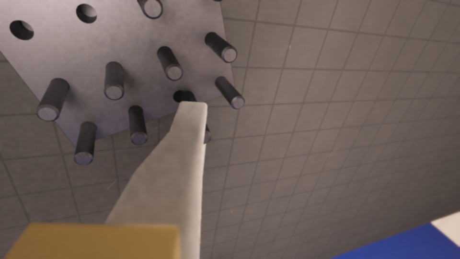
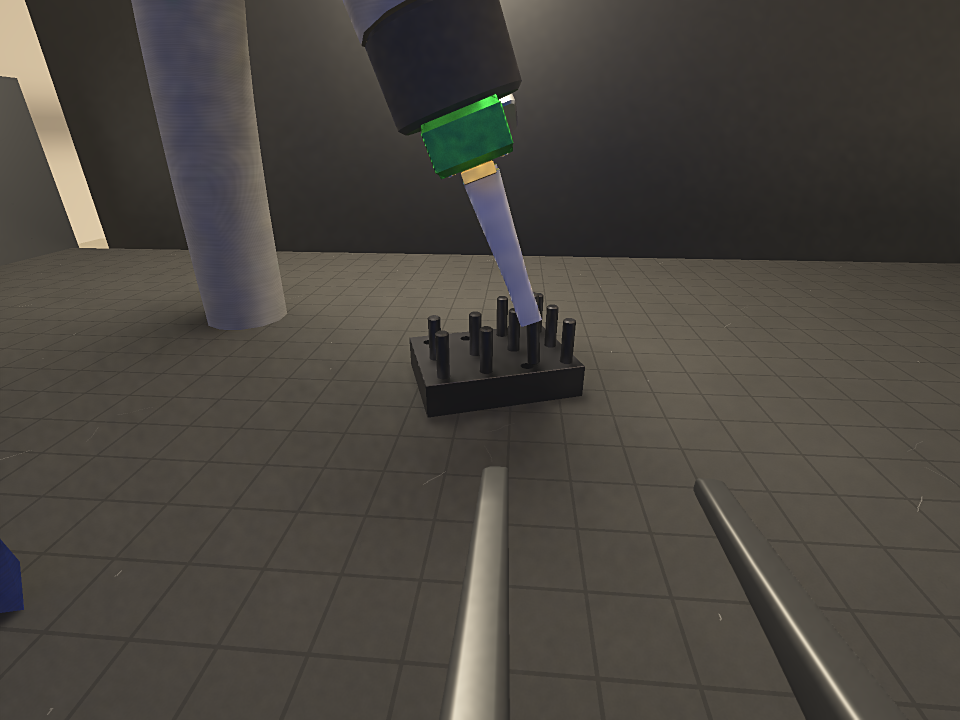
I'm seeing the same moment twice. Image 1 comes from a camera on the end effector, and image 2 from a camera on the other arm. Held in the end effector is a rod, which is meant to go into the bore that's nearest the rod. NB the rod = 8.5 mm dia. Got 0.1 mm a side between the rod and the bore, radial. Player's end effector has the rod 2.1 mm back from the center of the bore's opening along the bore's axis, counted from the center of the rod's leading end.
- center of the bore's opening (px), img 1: [179, 96]
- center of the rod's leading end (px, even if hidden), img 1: [187, 96]
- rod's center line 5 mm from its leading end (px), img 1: [188, 99]
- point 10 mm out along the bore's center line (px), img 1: [183, 103]
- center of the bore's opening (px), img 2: [526, 366]
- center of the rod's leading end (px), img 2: [533, 362]
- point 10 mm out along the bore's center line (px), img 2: [527, 352]
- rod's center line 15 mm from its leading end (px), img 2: [533, 342]
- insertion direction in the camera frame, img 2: [0.00, 0.90, 0.43]
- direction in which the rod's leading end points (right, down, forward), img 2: [0.07, 0.91, 0.42]
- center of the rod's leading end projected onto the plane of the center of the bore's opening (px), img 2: [533, 365]
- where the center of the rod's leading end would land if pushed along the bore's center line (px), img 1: [186, 94]
